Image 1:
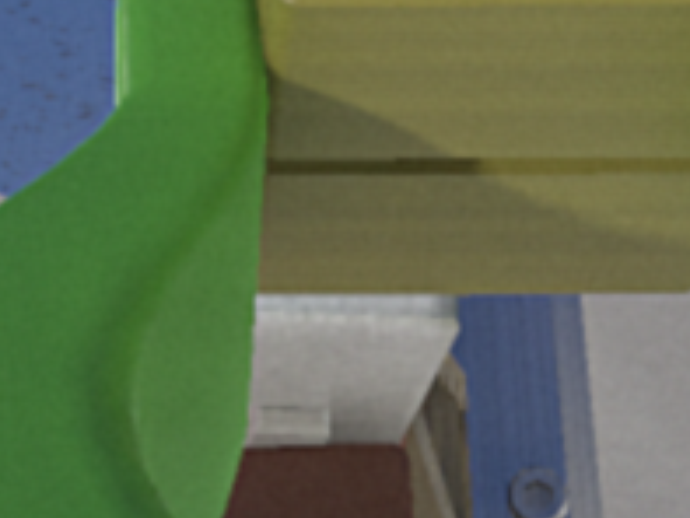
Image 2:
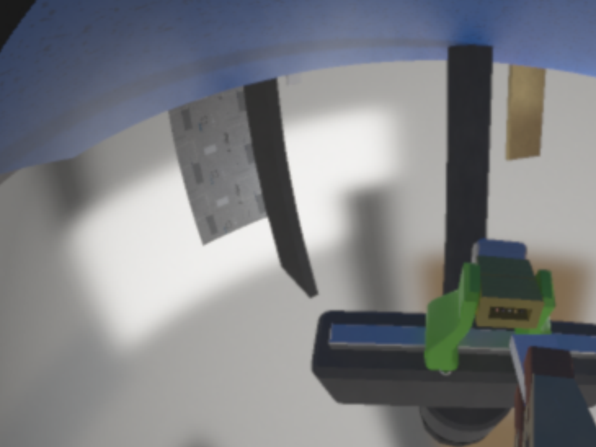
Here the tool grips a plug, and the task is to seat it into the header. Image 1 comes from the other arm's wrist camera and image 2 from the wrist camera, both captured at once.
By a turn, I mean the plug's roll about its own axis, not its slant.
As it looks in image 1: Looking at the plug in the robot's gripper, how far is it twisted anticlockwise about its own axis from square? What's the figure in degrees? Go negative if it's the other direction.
0
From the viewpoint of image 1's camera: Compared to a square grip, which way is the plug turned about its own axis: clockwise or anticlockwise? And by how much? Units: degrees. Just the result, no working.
0°
